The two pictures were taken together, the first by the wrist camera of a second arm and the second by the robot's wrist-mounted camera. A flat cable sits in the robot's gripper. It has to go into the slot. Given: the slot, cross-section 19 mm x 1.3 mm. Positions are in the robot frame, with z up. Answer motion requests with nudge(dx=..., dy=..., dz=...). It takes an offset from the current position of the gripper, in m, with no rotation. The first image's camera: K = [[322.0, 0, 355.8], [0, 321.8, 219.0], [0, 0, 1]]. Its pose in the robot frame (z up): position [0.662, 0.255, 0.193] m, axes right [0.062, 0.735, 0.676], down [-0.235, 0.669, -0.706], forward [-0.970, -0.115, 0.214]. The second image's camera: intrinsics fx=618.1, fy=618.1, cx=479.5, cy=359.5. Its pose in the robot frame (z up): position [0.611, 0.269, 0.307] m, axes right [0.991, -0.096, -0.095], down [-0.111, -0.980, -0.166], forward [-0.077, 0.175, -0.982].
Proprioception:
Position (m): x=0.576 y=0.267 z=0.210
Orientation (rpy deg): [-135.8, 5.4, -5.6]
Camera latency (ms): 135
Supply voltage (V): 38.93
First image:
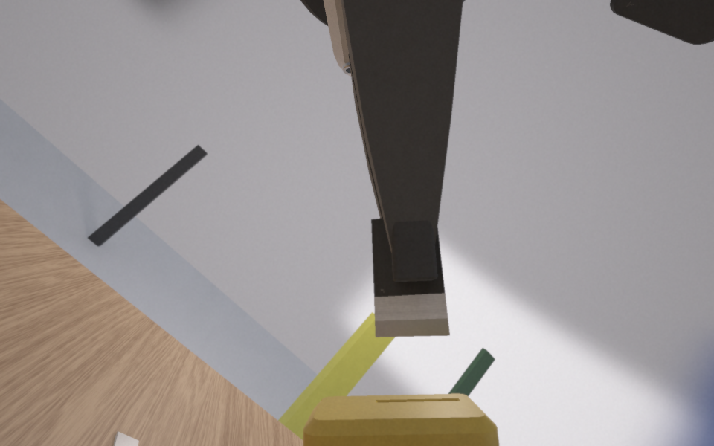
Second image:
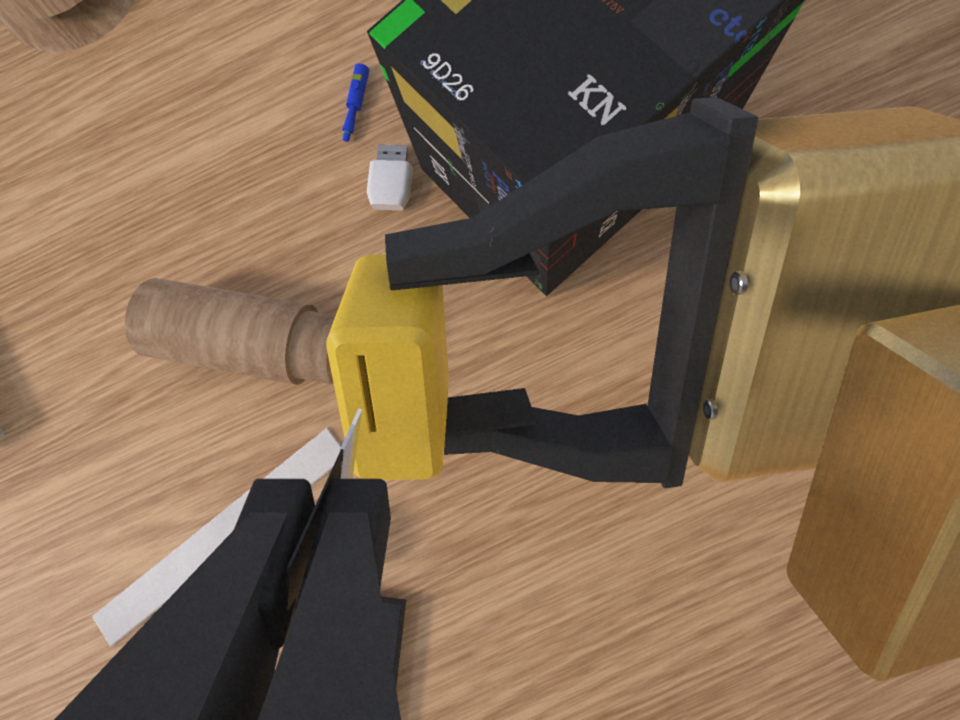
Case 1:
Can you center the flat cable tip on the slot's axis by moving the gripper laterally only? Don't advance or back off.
nudge(dx=0.000, dy=0.000, dz=0.000)
